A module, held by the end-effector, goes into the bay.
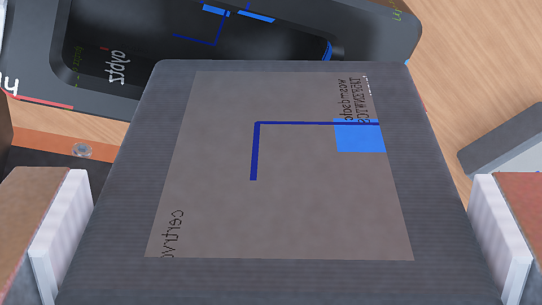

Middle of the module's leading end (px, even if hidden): (280, 101)
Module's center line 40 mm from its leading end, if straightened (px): (336, 270)
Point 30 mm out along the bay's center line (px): (219, 165)
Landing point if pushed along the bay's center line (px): (275, 87)

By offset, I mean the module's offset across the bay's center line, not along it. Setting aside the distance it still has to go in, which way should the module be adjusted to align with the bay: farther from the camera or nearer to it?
Nearer

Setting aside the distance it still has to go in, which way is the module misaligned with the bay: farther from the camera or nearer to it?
Farther
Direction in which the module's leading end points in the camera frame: [0.02, -0.54, 0.84]
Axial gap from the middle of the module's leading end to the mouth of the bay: 5 mm
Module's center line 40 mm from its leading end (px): (278, 255)
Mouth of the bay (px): (202, 59)

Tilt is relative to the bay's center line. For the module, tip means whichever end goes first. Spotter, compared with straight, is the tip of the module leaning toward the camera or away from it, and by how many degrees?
Away from the camera, 6.5°

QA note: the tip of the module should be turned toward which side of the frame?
Left

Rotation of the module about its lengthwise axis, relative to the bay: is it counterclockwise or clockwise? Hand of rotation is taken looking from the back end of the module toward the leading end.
Counterclockwise

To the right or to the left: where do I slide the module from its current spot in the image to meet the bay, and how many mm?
To the left, 11 mm

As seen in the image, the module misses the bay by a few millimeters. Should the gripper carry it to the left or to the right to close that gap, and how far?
To the left, 11 mm

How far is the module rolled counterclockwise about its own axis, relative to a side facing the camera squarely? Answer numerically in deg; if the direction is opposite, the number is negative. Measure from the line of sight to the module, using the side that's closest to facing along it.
0.0
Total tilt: 11.5°
